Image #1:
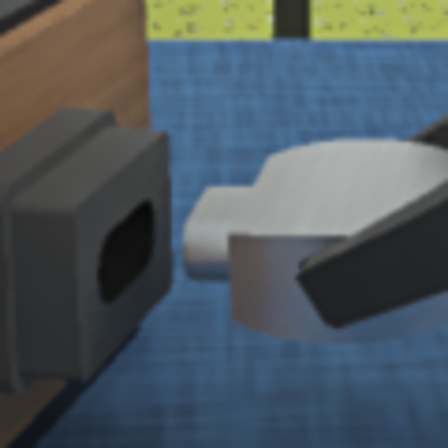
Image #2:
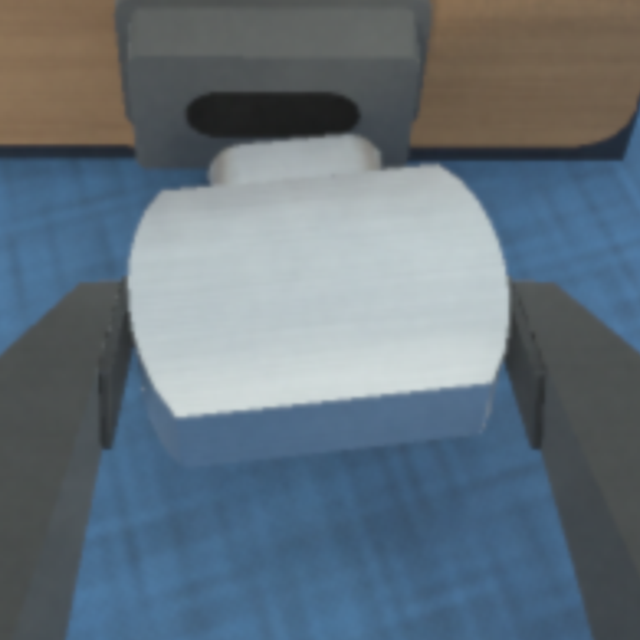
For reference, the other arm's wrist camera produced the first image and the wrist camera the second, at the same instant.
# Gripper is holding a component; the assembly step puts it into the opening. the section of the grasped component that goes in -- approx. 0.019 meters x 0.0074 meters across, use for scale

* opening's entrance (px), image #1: (127, 250)
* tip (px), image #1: (198, 232)
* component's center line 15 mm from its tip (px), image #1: (325, 234)
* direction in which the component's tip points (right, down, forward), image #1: [-1.00, -0.02, -0.03]
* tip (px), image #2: (293, 159)
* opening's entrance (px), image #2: (272, 115)
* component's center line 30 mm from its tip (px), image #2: (332, 414)
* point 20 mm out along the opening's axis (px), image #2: (273, 267)
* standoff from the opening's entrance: 7.8 mm
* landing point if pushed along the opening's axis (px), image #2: (292, 104)
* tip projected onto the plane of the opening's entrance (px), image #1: (133, 227)

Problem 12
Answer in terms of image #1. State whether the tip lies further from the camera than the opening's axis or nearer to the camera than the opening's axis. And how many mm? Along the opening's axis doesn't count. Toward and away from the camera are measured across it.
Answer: further, 1.4 mm

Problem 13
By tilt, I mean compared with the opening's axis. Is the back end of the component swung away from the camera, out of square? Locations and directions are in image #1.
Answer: Yes

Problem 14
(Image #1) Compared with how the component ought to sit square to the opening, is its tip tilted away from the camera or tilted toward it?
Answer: Toward it

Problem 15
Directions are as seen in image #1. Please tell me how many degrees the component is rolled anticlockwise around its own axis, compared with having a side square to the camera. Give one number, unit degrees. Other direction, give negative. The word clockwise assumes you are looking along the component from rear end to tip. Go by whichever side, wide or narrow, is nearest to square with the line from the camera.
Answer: 20

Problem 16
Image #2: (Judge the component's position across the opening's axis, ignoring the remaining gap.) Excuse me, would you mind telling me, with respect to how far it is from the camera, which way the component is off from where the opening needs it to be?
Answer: Too near the camera

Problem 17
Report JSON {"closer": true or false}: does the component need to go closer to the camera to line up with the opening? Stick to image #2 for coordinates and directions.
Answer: {"closer": false}
